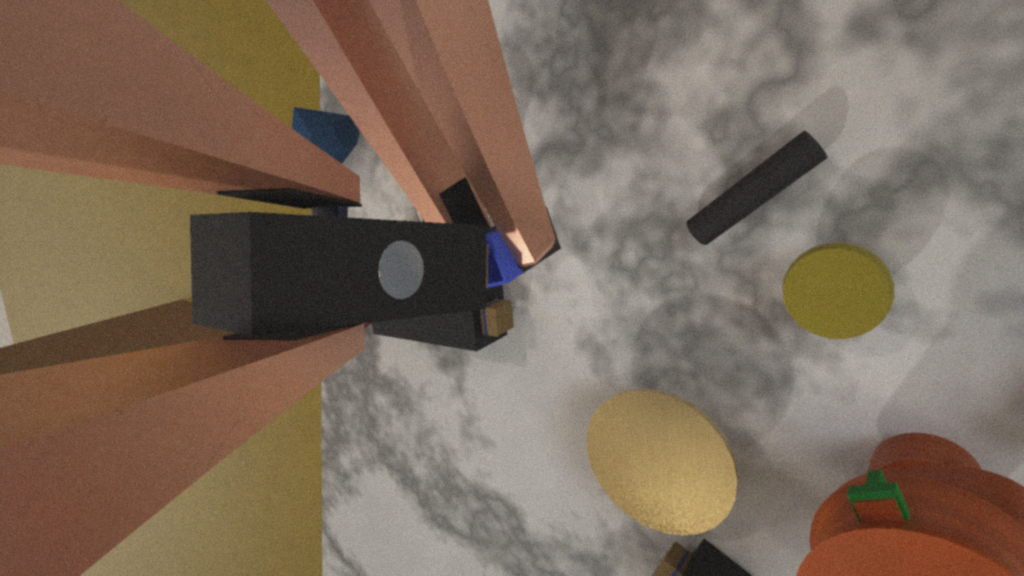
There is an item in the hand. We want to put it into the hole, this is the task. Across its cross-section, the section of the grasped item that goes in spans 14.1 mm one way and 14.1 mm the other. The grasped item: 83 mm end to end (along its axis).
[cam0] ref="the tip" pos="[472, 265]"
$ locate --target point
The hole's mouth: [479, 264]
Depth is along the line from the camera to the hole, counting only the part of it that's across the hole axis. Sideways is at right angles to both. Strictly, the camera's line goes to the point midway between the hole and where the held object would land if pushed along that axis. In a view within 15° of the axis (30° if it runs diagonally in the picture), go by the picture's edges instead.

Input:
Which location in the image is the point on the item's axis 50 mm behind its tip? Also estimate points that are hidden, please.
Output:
[346, 268]
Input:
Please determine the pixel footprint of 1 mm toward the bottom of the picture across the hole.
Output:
2.9
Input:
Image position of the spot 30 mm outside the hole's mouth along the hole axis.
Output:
[423, 296]
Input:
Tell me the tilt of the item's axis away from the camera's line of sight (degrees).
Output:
42°
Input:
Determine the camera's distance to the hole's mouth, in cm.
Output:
19.8 cm
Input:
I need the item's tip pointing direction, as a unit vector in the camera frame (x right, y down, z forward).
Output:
[0.62, -0.05, 0.78]
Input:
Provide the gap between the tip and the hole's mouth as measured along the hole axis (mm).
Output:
5.1 mm
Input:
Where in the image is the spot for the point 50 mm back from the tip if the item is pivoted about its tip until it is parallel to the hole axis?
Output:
[364, 326]
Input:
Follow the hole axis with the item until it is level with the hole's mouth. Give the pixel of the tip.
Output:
[481, 260]
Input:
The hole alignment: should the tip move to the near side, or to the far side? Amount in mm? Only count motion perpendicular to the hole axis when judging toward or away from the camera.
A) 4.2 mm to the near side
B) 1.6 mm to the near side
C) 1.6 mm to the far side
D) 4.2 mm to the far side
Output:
C
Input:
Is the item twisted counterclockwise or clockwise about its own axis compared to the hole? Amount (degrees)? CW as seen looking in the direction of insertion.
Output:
Clockwise, 12°
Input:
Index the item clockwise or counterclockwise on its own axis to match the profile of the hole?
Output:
Counterclockwise
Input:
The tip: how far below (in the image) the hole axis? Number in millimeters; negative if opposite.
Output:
-0.9
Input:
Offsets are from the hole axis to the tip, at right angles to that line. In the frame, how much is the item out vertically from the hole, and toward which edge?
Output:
0.9 mm, toward the top edge
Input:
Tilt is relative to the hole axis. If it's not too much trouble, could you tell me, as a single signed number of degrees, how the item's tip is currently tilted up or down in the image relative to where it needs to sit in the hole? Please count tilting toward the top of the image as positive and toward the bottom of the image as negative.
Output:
-18°
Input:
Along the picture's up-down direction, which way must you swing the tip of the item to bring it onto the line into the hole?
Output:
Upward
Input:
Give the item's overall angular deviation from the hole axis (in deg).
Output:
18°
